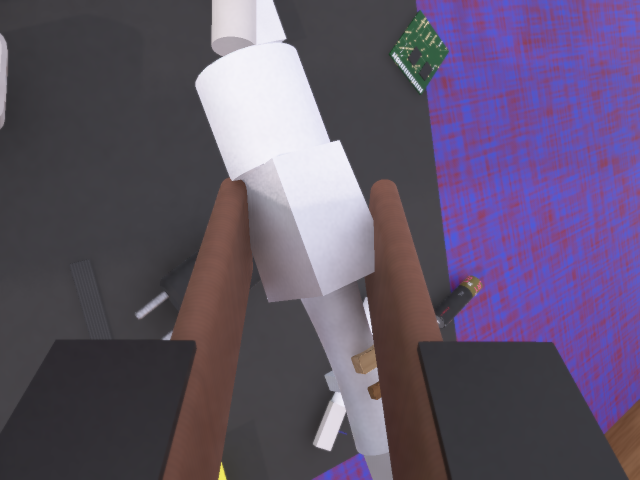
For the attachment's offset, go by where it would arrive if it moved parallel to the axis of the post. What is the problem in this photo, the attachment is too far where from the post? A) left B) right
B

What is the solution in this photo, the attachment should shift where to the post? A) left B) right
A

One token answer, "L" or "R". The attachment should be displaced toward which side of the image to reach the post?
L

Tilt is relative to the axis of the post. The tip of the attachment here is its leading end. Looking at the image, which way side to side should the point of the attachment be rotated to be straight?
Right

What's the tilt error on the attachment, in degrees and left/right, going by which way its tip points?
21° left

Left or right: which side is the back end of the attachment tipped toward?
Right

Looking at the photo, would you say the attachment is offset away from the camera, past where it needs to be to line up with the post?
No

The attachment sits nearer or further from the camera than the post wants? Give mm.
Nearer, 3 mm.

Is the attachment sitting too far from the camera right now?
No

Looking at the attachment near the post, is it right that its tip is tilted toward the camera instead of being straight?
Yes
